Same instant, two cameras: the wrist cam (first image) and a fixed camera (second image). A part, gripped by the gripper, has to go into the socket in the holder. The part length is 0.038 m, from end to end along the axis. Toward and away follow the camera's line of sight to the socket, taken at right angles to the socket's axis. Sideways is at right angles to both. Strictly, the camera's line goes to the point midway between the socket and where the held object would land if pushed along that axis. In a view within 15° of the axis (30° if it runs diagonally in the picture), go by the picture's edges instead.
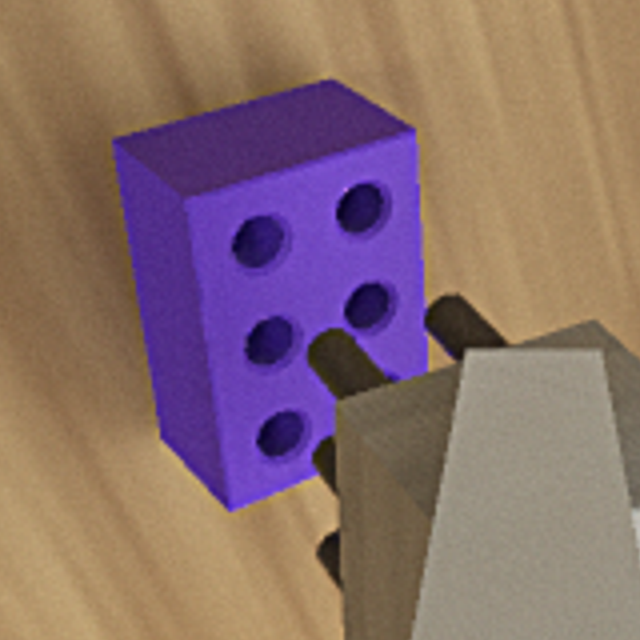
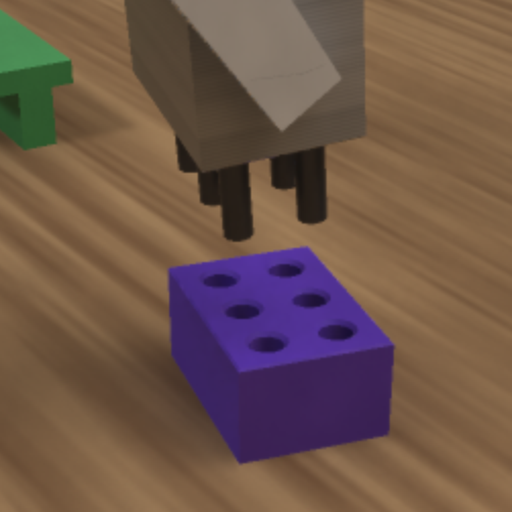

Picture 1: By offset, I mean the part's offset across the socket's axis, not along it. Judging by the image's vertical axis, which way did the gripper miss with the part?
Down
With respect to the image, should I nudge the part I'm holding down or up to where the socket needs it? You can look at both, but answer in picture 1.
up
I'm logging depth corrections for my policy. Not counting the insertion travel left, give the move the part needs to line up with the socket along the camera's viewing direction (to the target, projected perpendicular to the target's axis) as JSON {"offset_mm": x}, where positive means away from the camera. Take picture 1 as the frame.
{"offset_mm": 2.5}
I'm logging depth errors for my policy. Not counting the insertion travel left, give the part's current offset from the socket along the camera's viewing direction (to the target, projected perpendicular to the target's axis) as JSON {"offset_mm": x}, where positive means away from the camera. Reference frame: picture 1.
{"offset_mm": -2.5}
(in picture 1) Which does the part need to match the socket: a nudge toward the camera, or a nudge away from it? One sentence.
It needs a nudge away from the camera.
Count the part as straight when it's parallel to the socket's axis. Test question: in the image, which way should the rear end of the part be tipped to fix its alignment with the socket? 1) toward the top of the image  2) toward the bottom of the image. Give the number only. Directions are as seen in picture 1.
1
